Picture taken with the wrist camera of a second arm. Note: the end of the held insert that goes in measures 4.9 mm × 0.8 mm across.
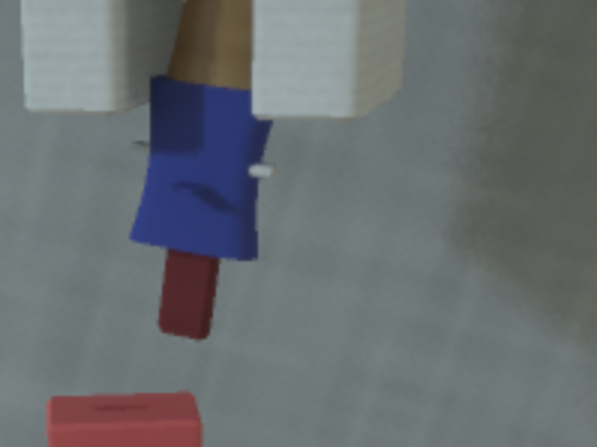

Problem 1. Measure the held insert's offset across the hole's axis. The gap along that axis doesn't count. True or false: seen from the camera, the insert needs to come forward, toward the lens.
True

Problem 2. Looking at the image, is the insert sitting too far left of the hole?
No

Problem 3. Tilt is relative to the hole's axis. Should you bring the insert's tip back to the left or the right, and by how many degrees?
The right, 7.4°
